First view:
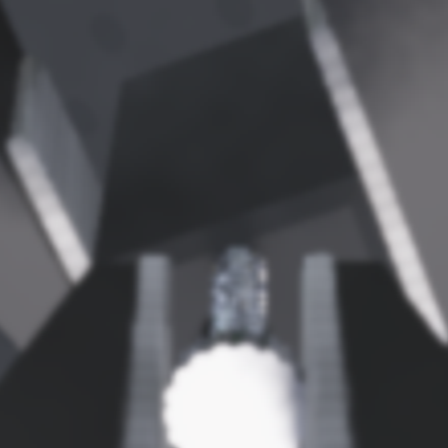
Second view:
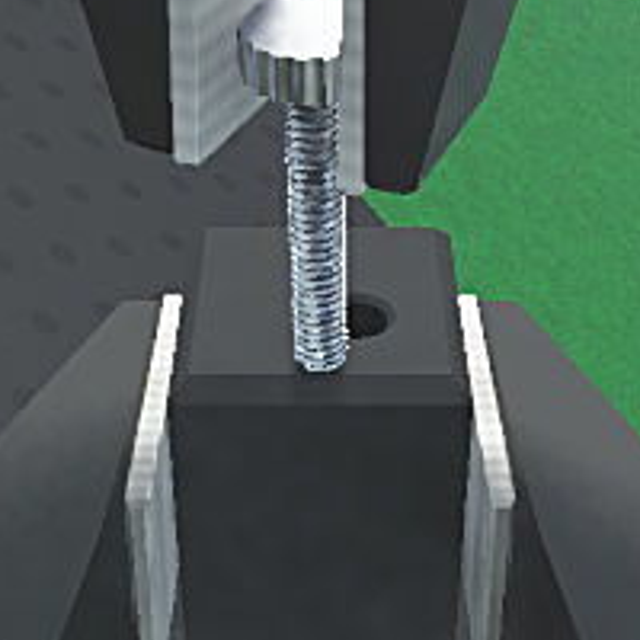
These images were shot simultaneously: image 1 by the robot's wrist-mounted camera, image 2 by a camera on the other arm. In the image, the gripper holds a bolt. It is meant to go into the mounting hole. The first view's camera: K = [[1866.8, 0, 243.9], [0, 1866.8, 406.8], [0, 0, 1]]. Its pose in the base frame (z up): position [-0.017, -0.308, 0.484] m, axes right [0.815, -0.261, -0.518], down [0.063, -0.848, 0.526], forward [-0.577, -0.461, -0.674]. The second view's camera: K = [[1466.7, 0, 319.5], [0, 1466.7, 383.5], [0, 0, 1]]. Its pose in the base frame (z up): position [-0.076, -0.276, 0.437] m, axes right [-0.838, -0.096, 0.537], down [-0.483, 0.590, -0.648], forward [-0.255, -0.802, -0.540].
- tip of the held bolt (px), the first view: (238, 268)
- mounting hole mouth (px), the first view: (234, 342)
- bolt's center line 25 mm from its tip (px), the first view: (238, 398)
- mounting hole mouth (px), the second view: (354, 315)
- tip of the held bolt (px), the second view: (320, 357)
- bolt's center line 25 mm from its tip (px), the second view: (312, 58)
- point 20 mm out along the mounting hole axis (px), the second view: (358, 82)
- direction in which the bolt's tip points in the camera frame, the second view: [0.02, 0.77, 0.64]
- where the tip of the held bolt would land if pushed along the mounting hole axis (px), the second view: (320, 359)
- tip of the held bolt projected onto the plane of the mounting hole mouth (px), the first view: (238, 267)
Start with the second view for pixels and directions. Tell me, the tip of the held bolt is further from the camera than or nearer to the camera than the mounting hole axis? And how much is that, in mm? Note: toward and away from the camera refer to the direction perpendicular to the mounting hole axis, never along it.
nearer, 6 mm
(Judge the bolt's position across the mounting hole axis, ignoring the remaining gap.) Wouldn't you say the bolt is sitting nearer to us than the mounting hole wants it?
Yes
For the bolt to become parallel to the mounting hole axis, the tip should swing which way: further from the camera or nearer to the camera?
nearer
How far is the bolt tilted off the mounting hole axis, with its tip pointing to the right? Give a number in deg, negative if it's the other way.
1
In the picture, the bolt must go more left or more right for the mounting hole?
More right
